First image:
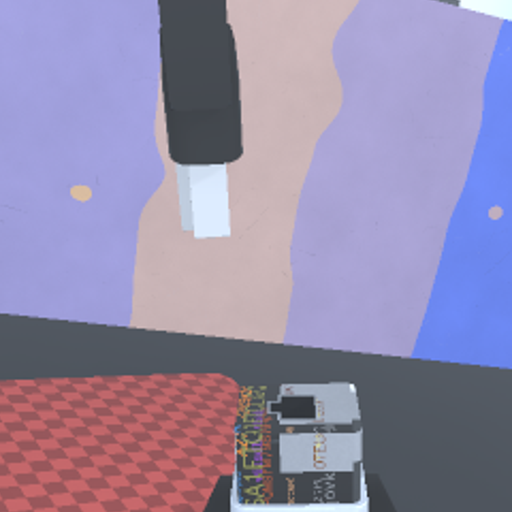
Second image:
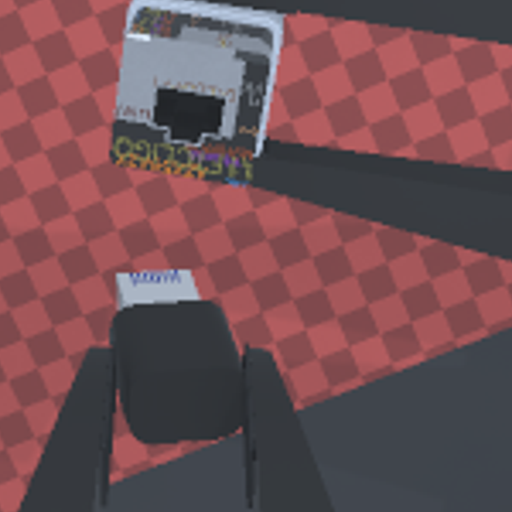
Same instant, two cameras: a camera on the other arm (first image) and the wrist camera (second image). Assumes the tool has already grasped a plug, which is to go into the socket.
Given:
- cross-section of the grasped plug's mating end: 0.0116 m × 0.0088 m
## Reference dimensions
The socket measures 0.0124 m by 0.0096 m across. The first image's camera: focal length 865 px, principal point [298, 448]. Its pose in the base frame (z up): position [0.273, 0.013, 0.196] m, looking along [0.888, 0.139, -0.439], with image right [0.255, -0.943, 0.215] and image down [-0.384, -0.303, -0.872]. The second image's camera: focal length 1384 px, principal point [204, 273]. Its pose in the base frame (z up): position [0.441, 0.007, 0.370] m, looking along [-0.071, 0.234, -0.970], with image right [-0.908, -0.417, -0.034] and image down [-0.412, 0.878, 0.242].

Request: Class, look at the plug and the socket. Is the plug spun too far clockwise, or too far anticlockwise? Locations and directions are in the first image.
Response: anticlockwise

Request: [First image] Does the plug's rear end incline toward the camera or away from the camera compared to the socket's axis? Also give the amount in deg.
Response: toward, 15°

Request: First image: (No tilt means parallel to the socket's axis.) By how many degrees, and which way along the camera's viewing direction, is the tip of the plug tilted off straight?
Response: 15° away from the camera
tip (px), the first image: [210, 223]
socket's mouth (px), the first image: [297, 407]
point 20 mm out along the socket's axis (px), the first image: [296, 315]
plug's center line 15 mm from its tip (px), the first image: [205, 146]
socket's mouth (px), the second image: [188, 111]
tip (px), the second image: [152, 288]
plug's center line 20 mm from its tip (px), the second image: [172, 354]
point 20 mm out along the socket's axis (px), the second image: [177, 153]
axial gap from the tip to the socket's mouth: 38.4 mm
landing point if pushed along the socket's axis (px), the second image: [176, 192]
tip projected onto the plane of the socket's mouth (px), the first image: [221, 408]
